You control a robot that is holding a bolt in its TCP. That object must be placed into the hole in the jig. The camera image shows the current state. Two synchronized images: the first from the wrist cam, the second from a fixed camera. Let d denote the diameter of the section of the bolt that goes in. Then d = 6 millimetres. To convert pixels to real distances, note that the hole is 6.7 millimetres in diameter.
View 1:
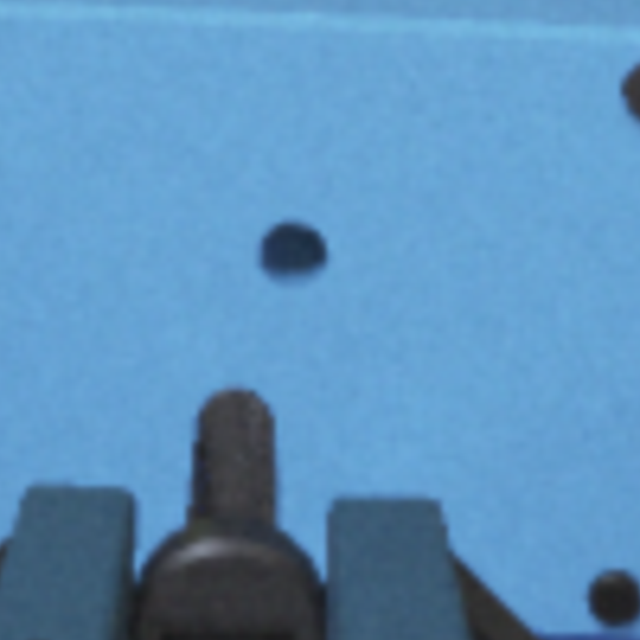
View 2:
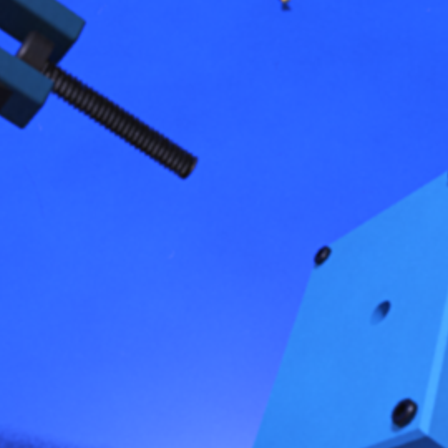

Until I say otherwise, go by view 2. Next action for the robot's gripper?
Swing the bolt's rear end 4° toward the top of the picture and 4° further from the camera, pivoting on its tip. Then slide it straight in.
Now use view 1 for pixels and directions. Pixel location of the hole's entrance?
(293, 255)
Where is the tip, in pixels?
(235, 423)
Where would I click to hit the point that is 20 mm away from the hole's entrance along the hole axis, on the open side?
(275, 307)
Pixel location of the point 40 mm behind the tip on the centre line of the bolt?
(228, 630)
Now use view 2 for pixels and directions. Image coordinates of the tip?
(190, 169)
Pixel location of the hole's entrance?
(380, 312)
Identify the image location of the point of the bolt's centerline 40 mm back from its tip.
(20, 56)
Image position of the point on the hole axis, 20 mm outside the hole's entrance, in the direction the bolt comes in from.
(313, 262)
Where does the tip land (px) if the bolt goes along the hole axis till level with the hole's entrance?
(380, 312)
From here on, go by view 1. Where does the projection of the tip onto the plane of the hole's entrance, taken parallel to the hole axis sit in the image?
(293, 254)
